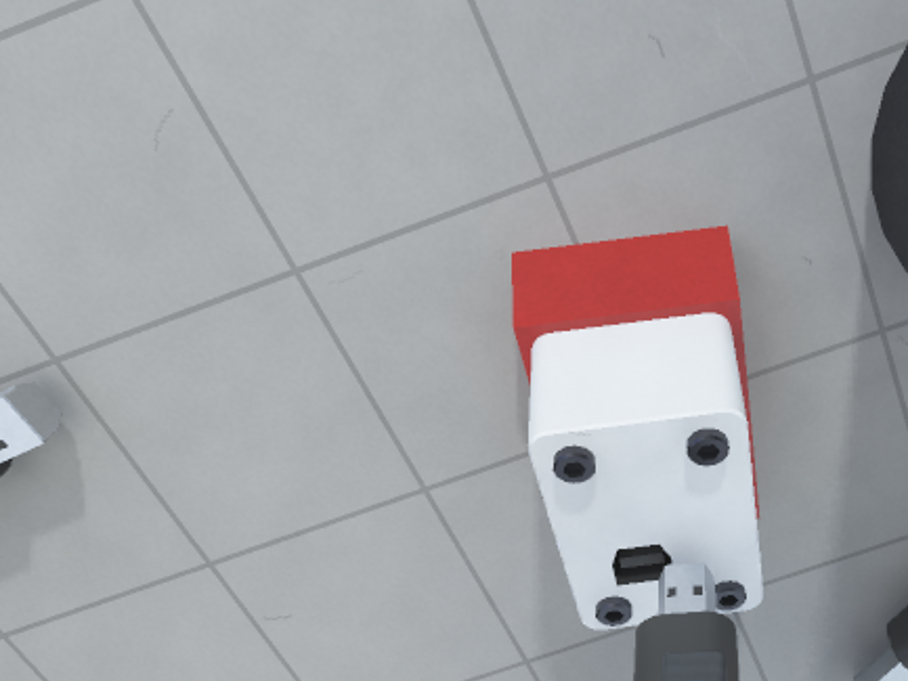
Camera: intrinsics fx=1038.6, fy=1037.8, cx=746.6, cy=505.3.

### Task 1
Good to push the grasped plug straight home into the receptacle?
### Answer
Not yet. Swing the grasped plug's back end 4° right and 6° to the far side, pivoting on its tip. Move the grasped plug 6.2 mm left. Then guide it straight in.
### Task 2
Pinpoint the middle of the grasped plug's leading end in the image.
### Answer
(686, 581)
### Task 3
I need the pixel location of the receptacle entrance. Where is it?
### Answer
(642, 564)
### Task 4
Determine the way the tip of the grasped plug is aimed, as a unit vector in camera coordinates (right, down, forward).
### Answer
[-0.05, -0.64, 0.76]
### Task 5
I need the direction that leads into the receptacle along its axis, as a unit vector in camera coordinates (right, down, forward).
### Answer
[-0.11, -0.72, 0.68]
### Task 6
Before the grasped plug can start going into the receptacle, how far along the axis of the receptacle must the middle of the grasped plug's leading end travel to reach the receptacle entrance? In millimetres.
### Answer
3.5 mm
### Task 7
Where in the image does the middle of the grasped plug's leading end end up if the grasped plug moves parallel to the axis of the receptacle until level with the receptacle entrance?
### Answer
(684, 562)
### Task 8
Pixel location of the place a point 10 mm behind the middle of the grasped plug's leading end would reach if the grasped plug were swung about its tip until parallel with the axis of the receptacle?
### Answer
(692, 637)
